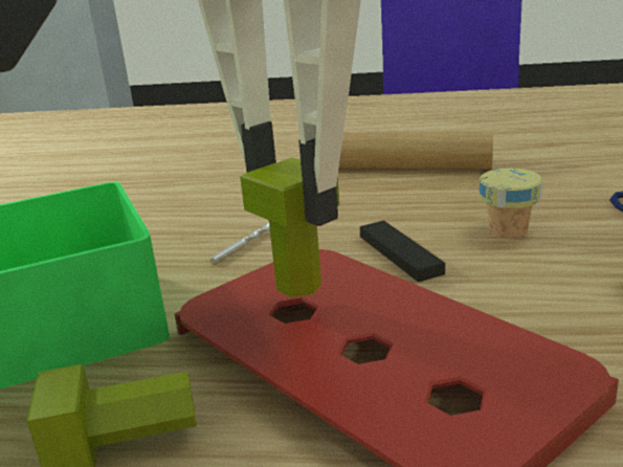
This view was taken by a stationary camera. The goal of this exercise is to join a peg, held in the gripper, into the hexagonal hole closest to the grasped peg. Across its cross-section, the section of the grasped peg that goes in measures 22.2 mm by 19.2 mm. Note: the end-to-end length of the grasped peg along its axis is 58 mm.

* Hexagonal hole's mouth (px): (293, 310)
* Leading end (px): (299, 286)
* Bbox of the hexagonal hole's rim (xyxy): [271, 299, 316, 321]
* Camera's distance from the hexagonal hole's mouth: 34.1 cm
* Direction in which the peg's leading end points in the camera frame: [0.08, 0.90, 0.43]

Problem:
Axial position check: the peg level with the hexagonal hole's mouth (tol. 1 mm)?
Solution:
No
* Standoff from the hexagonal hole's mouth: 10.3 mm
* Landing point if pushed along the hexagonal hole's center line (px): (301, 305)
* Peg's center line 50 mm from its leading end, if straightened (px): (289, 189)

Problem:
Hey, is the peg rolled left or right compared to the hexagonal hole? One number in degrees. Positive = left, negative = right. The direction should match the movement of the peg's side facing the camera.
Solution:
0.0

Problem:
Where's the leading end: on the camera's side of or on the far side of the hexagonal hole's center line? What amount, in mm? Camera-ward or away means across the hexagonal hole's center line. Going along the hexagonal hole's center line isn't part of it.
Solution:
Far side, 4.2 mm

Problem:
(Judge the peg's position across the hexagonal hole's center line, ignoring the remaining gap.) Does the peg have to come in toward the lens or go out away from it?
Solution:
in
